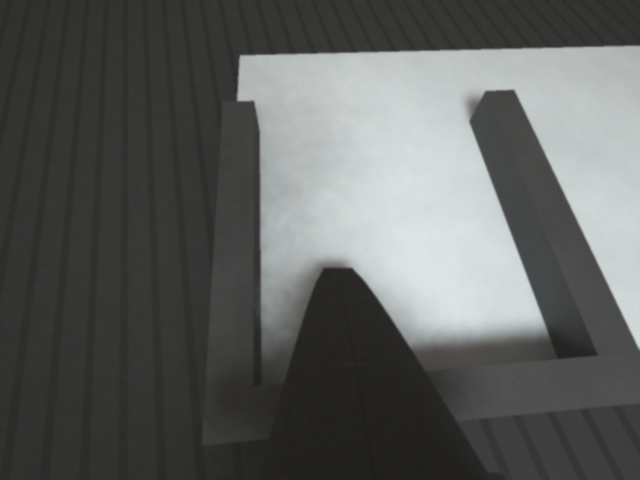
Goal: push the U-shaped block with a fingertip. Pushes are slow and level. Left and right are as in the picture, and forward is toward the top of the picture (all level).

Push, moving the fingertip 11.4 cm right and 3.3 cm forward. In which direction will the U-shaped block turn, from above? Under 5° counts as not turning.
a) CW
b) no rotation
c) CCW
b
